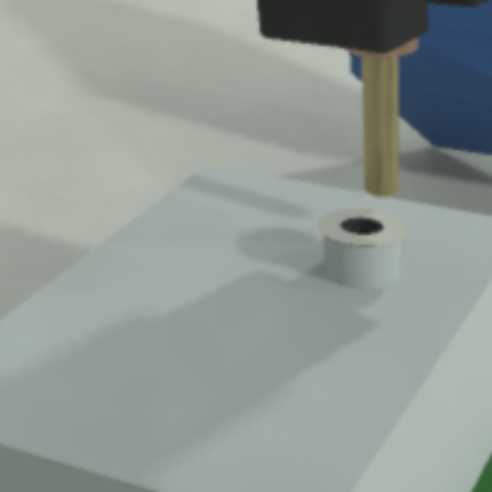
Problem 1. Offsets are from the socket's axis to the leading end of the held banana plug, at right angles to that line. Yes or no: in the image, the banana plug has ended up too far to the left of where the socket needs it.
No
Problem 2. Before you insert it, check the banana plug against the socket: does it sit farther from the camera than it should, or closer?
Farther
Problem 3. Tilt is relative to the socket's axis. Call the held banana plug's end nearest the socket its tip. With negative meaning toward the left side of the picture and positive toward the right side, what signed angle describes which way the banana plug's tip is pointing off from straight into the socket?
+1.9°
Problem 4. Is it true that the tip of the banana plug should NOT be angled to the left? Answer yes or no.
no
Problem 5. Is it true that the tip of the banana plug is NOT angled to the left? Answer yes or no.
yes
